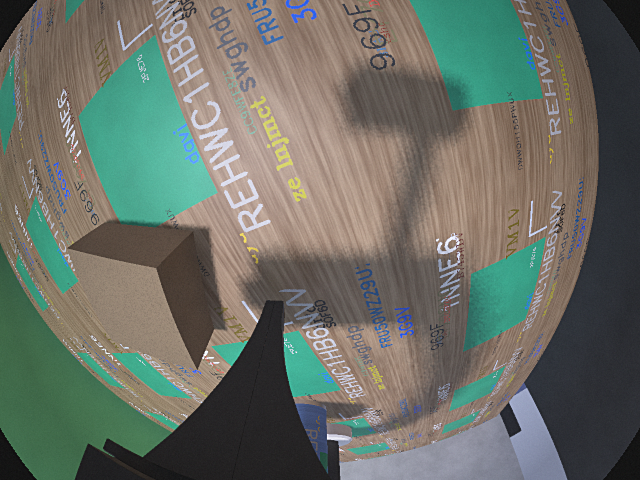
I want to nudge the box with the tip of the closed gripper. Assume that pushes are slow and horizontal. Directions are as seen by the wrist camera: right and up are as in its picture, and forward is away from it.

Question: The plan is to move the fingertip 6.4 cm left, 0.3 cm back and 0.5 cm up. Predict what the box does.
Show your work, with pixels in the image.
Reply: The push goes from (276, 306) to (180, 293).
In the image, it goes mostly left.
The center of mass is at (141, 295). Projected to the push's height, it's at (150, 284).
The push's line passes through the center of mass.
Pushing left, through the center of mass, slides it with almost no turn.
Answer: It slides along with almost no turn.

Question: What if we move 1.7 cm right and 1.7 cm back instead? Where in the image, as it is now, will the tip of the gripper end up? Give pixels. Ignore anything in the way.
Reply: (303, 316)
